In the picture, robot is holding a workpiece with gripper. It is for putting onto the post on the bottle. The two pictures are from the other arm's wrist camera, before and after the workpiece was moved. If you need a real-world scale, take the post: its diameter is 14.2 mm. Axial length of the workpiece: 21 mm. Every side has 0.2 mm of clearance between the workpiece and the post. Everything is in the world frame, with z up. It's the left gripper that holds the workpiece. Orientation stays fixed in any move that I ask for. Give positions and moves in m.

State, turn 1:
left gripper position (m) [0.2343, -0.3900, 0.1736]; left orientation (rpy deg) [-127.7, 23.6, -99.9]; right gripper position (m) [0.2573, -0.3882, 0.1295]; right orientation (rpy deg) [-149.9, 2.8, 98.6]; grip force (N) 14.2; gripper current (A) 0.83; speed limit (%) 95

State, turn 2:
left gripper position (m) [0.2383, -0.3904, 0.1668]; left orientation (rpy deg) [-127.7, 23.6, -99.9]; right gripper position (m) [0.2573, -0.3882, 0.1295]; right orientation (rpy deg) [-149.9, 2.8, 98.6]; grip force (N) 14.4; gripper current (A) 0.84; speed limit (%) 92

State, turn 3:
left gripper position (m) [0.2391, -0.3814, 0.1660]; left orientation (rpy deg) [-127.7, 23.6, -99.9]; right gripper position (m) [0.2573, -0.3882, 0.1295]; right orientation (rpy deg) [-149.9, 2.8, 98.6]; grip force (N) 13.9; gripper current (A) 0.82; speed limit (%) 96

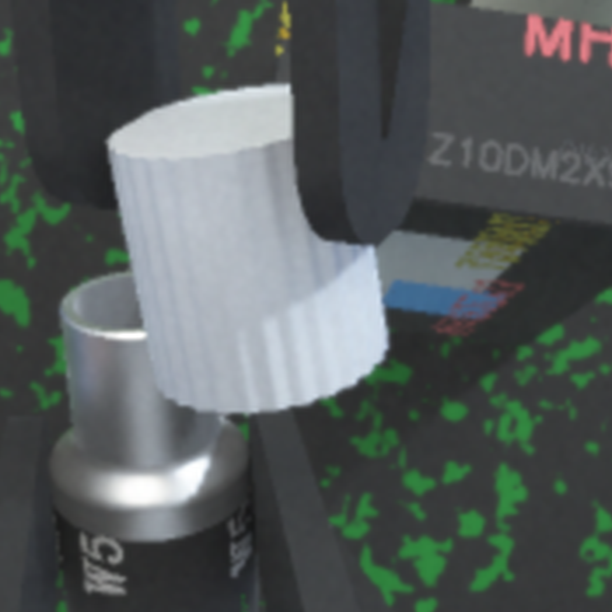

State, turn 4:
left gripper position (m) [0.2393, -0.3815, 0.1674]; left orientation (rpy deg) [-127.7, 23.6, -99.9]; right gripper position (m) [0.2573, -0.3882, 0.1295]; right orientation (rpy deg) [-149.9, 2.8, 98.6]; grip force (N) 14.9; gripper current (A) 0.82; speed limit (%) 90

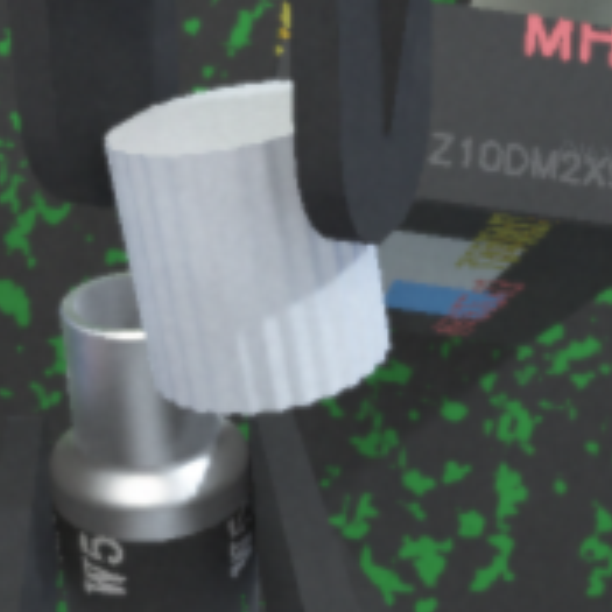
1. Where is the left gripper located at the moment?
[0.2393, -0.3815, 0.1674]
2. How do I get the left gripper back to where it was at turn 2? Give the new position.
[0.2383, -0.3904, 0.1668]
